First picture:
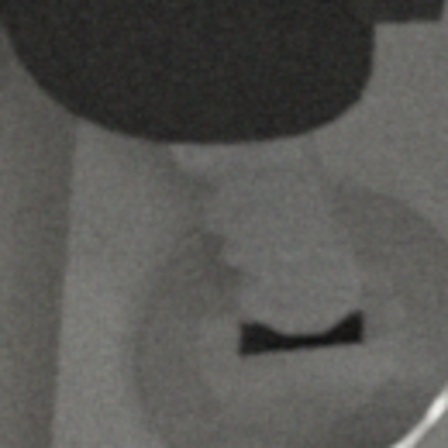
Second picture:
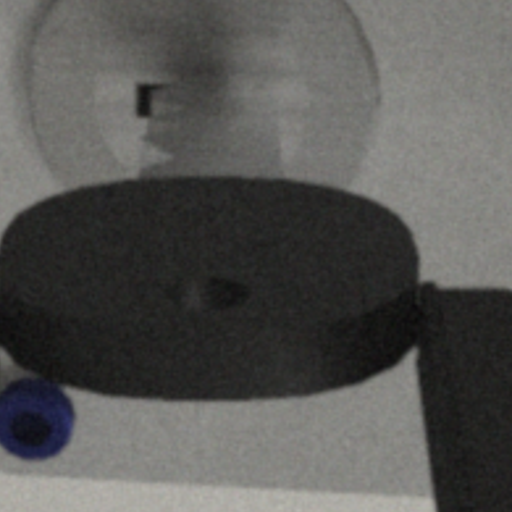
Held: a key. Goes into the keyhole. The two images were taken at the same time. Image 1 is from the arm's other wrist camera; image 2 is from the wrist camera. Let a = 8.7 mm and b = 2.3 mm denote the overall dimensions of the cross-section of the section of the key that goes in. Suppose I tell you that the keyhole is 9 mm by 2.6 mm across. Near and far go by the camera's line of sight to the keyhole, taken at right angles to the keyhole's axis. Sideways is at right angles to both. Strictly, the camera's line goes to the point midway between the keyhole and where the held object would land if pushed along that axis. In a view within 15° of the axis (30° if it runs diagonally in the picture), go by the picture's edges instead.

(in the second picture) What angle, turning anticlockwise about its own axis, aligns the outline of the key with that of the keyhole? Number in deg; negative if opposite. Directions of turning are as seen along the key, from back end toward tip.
0.0
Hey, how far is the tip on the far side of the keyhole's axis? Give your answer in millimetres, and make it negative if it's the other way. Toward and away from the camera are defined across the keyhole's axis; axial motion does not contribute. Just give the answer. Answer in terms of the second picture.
-0.9
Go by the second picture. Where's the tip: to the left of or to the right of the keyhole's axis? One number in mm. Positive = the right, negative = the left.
0.3
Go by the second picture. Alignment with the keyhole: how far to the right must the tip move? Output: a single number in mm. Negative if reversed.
-0.3
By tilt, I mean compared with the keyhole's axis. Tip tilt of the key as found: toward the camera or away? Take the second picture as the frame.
As found, the tip is tilted 11.2° away from the camera.
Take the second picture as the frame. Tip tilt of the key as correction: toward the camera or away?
As correction, the tip should be tilted 11.2° toward the camera.
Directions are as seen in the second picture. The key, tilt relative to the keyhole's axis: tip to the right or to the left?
Left
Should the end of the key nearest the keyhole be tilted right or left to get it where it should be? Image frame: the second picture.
right
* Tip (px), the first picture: [306, 320]
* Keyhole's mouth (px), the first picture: [301, 333]
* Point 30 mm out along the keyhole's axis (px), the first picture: [141, 131]
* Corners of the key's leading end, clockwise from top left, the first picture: [289, 308], [326, 306], [323, 332], [286, 334]
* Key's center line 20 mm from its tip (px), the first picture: [240, 142]
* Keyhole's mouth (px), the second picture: [201, 102]
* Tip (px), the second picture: [207, 95]
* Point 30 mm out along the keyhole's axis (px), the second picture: [146, 361]
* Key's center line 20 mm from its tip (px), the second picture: [207, 194]
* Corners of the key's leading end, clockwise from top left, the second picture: [188, 78], [226, 78], [226, 112], [188, 112]
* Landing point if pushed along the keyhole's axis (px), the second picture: [208, 92]
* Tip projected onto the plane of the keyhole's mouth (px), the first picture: [308, 323]
